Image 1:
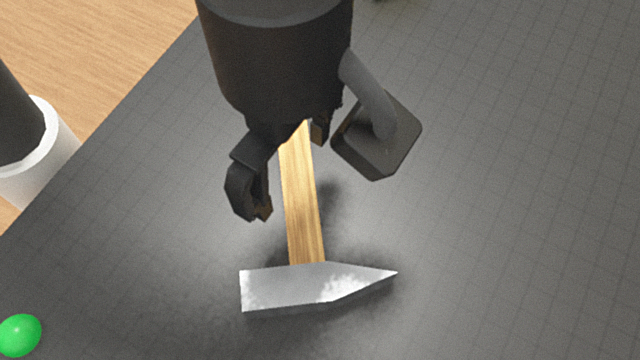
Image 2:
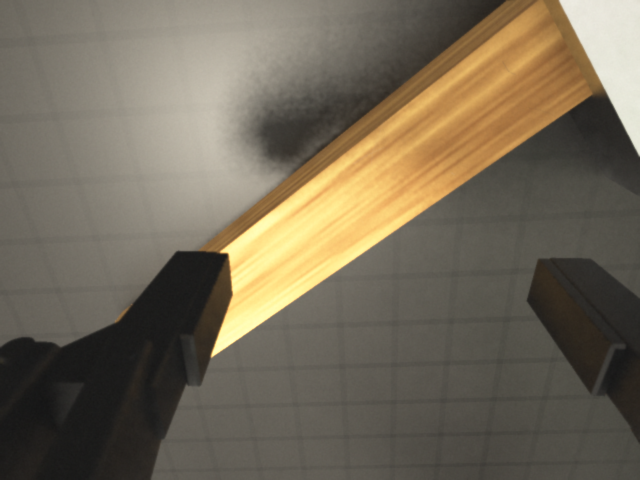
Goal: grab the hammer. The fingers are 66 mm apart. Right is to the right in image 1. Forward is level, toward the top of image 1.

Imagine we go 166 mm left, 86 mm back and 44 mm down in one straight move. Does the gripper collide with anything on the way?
No.
